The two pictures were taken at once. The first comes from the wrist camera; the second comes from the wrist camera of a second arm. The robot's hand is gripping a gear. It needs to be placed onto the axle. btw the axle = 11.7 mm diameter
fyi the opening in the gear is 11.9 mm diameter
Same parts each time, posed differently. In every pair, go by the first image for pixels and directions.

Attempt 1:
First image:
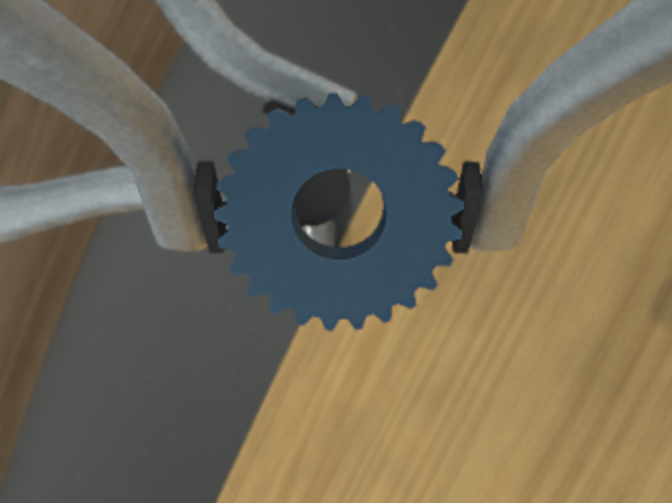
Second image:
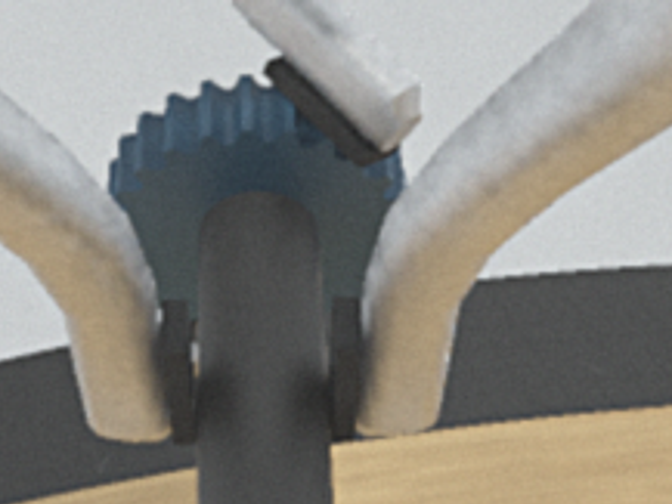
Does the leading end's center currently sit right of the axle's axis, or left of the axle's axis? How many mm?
Right, 4.3 mm
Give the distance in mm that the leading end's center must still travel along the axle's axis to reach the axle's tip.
3.4 mm

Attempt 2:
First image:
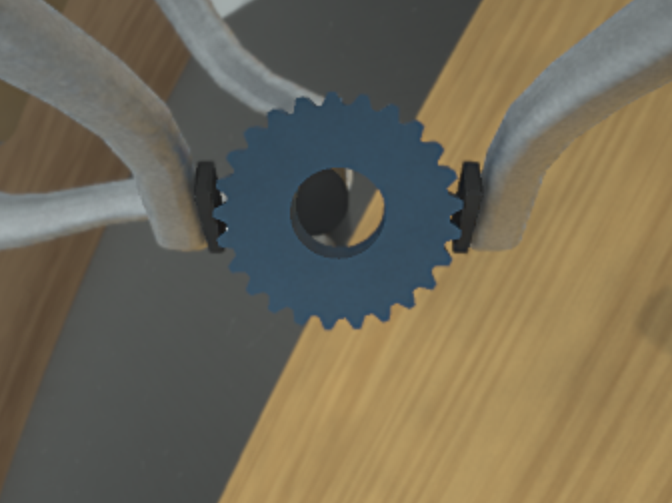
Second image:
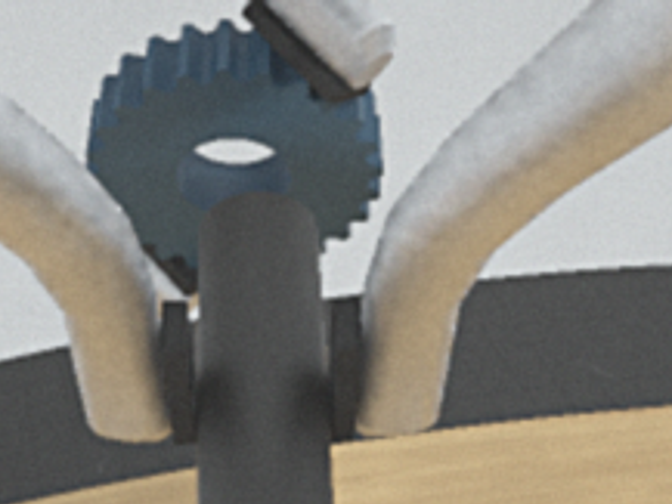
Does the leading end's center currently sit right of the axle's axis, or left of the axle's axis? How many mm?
Right, 4.3 mm
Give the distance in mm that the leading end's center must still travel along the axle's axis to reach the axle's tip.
11.9 mm

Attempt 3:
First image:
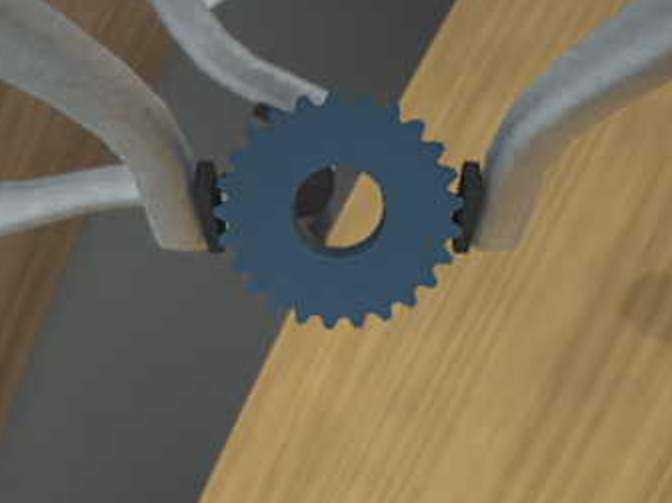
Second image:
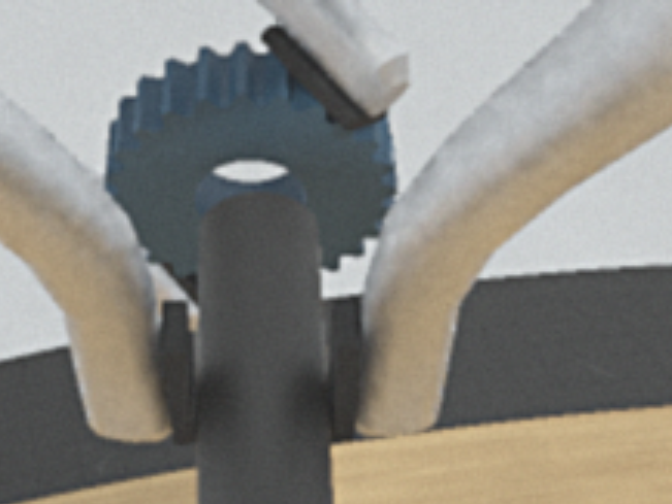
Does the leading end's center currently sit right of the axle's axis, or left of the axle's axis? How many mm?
Right, 6.0 mm
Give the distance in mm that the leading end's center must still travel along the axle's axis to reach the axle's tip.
11.4 mm
